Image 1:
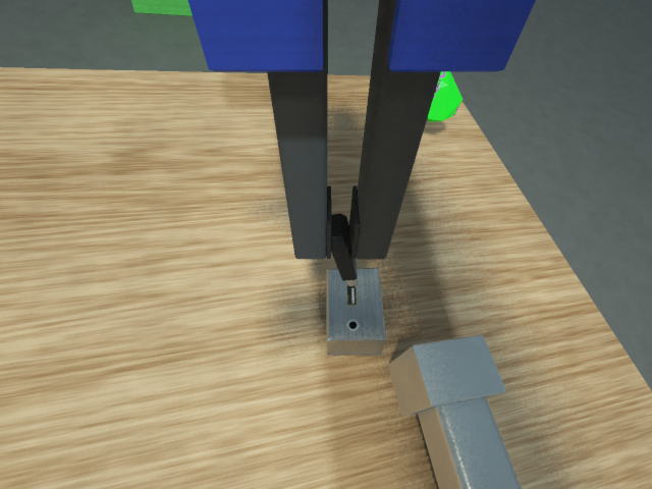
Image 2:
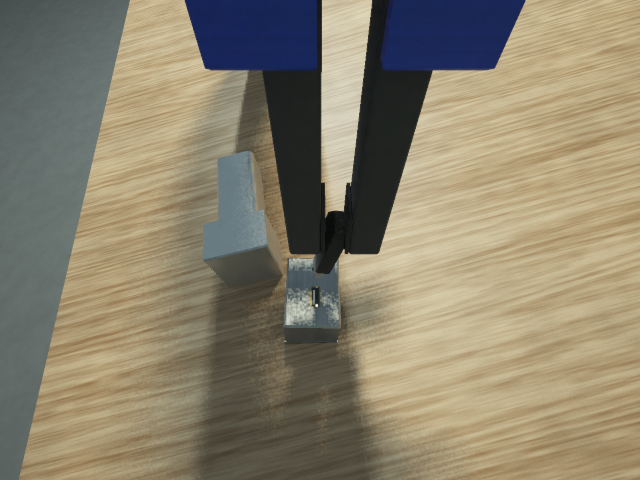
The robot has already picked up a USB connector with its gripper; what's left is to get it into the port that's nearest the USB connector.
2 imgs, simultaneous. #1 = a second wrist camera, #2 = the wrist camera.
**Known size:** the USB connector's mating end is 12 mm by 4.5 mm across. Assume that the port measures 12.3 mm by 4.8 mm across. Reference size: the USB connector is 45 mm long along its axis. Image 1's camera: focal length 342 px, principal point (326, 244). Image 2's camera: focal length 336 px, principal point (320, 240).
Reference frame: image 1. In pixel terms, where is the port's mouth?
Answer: (351, 295)

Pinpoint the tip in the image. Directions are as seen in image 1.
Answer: (352, 275)

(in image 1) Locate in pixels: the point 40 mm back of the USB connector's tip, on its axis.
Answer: (338, 231)

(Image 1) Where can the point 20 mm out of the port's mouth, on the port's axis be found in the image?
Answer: (352, 280)

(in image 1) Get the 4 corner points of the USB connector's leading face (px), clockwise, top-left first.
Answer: (348, 266), (356, 265), (357, 285), (348, 286)

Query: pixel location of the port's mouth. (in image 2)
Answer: (315, 296)

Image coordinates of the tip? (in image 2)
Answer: (317, 267)

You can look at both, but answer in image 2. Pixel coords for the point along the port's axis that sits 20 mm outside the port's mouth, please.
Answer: (316, 282)

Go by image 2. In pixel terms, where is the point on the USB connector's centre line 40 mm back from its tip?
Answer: (336, 227)

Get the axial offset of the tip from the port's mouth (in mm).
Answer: 31.6 mm

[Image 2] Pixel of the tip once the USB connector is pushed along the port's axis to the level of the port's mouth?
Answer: (315, 291)

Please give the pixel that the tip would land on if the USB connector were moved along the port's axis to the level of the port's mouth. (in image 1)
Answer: (351, 300)

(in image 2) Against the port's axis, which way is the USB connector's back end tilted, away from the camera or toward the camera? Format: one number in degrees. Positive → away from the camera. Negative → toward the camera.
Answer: -0.5

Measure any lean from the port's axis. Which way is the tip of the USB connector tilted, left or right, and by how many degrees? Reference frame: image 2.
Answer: Left, 9.8 degrees

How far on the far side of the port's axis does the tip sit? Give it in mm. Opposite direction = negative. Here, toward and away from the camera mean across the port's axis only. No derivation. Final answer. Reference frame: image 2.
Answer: 3.4

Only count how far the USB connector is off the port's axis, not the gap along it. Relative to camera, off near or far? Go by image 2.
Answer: Far
